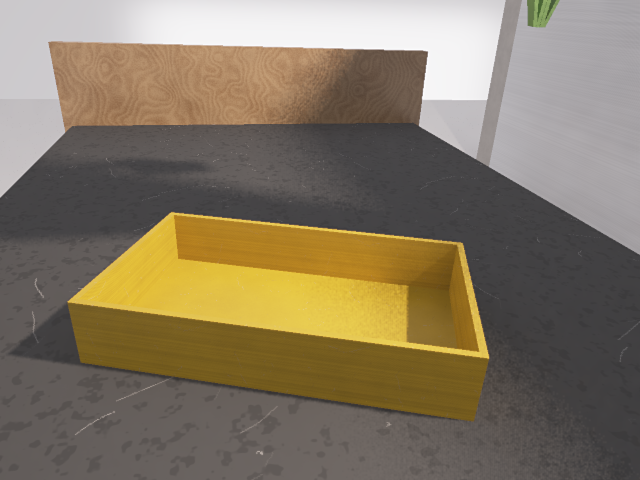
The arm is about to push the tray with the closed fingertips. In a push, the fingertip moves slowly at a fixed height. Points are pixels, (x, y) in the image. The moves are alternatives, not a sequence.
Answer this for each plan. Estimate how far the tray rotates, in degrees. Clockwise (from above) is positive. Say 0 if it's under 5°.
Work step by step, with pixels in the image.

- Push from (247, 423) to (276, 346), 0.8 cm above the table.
Center of mass: (292, 306)
Looking along the push, its line passes 0.1 cm left of the center of mass.
That leaves almost no lever to turn it.
Answer: 0

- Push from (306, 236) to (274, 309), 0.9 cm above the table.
Center of mass: (292, 306)
Looking along the push, its line passes 1.2 cm right of the center of mass.
Pushing on the right turns it counterclockwise.
Answer: -21

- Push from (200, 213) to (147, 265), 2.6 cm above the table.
Center of mass: (292, 306)
Looking along the push, its line passes 10.2 cm right of the center of mass.
Pushing on the right turns it counterclockwise.
Answer: -20

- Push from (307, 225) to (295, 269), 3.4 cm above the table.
Center of mass: (292, 306)
The line of the push goes through the center of mass.
That leaves almost no lever to turn it.
Answer: 0

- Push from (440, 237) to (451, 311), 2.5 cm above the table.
Center of mass: (292, 306)
Looking along the push, its line passes 9.9 cm left of the center of mass.
Pushing on the left turns it clockwise.
Answer: 24
